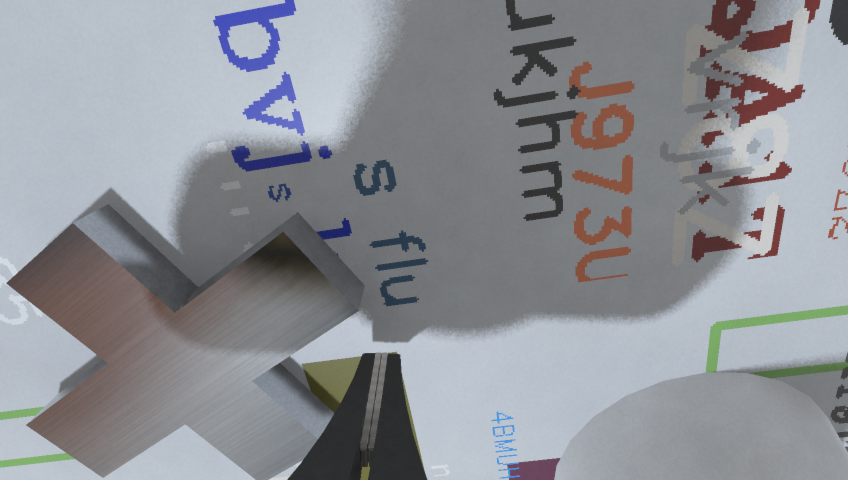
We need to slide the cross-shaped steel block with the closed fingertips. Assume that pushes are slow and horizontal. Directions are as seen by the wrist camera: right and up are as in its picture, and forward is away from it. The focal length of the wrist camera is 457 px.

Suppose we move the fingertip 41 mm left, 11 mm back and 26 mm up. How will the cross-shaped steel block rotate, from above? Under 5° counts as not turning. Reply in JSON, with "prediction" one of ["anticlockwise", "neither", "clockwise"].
{"prediction": "anticlockwise"}
